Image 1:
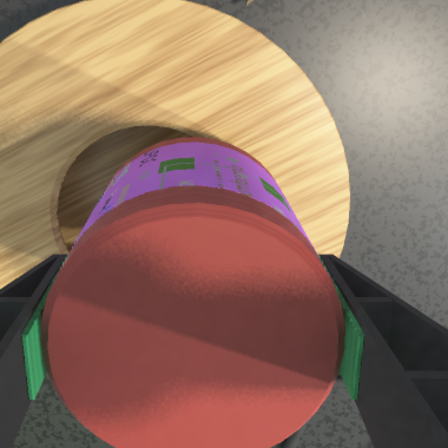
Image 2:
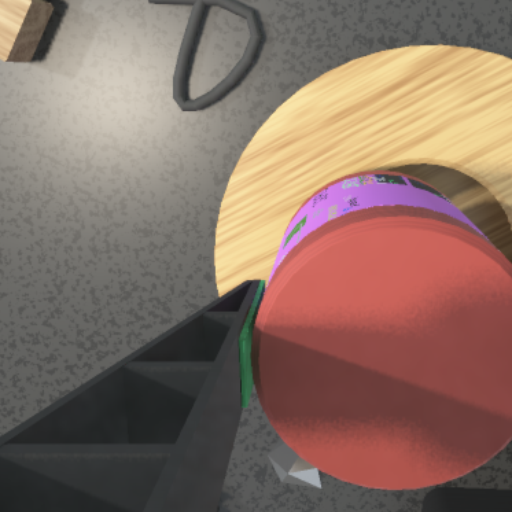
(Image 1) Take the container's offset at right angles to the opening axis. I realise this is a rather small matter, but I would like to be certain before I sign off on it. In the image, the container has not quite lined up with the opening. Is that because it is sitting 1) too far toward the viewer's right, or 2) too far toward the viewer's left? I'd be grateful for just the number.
1
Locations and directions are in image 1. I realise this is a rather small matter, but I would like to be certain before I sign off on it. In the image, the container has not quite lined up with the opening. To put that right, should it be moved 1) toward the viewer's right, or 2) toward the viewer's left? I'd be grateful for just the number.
2
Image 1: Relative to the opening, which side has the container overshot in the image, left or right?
Right
